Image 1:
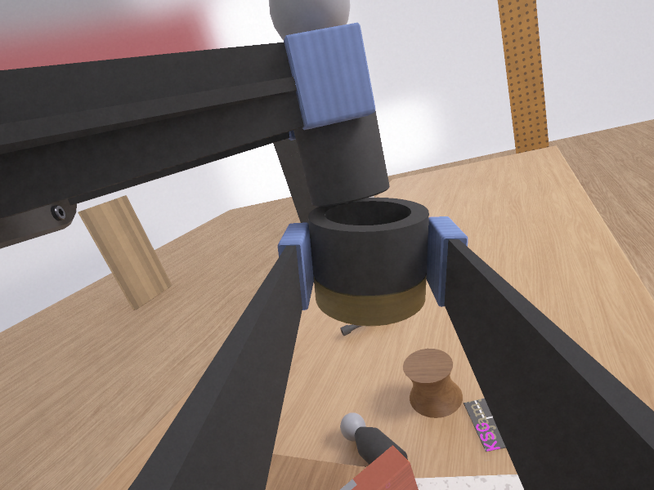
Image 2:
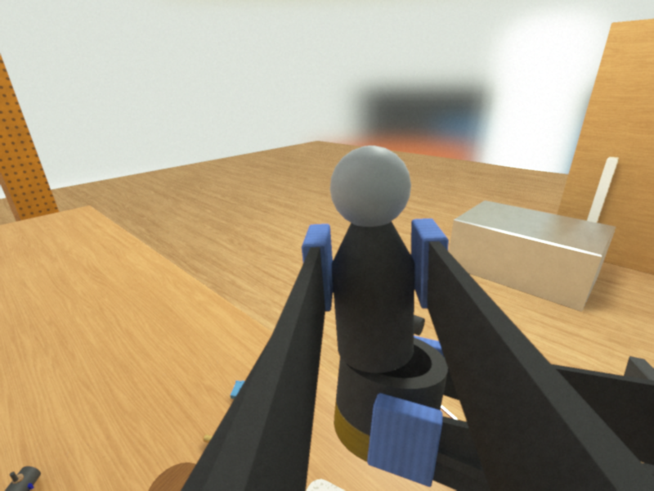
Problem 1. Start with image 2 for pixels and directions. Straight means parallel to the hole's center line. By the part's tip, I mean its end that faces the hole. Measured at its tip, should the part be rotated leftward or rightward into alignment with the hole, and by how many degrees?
Leftward, 7°
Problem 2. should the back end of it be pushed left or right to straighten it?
right
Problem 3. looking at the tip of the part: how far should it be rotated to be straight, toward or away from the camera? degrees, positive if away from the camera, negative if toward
-9°
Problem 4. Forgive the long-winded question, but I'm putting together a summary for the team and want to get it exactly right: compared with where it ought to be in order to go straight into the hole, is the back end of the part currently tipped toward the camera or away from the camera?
Toward
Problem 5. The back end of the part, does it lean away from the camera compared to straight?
No
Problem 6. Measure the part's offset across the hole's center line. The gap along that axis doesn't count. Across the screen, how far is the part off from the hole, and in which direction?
6.4 mm to the left
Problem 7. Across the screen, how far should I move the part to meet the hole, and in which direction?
6.4 mm to the right
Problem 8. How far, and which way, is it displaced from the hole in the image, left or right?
6.4 mm left
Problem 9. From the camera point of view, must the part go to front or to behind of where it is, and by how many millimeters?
To behind, 4.2 mm
